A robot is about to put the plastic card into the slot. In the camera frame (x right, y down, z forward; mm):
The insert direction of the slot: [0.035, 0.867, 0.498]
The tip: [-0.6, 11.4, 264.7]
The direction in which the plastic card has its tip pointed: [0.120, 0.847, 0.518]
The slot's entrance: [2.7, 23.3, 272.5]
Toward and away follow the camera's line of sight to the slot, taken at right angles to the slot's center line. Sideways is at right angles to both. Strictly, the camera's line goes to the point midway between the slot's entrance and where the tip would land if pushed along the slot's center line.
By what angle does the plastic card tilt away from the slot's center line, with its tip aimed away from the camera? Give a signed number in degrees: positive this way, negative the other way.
+1
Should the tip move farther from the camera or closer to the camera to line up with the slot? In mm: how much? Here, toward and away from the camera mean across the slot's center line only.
0.9 mm farther
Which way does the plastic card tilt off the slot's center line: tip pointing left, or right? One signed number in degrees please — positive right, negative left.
+5
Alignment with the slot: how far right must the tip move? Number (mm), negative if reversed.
+2.8
